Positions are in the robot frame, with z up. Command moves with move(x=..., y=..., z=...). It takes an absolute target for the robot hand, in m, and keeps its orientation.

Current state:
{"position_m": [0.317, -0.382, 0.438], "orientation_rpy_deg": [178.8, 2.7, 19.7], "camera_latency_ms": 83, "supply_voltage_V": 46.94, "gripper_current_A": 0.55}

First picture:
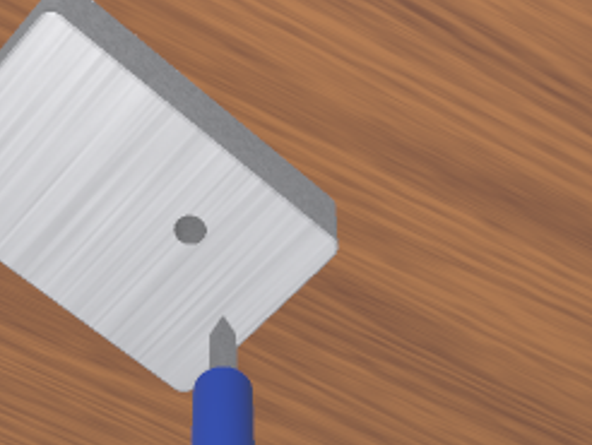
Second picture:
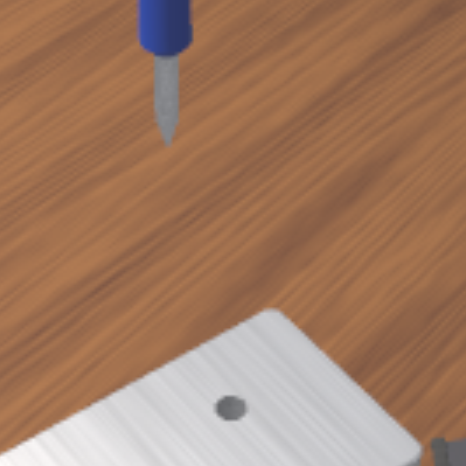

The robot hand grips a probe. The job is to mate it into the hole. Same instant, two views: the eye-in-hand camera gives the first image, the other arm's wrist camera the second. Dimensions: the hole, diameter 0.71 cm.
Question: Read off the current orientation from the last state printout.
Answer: [178.8, 2.7, 19.7]
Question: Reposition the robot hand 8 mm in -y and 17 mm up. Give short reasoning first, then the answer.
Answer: Now at [0.317, -0.382, 0.438]
Move by [0.000, -0.008, 0.017]
x: 0.317 + 0.000 = 0.317
y: -0.382 - 0.008 = -0.390
z: 0.438 + 0.017 = 0.455
Answer: move(x=0.317, y=-0.390, z=0.455)
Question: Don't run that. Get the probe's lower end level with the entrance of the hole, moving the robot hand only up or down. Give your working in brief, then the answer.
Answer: Now at [0.317, -0.382, 0.438]
Move by [0.000, 0.000, -0.064]
x: 0.317 + 0.000 = 0.317
y: -0.382 + 0.000 = -0.382
z: 0.438 - 0.064 = 0.374
Answer: move(x=0.317, y=-0.382, z=0.374)
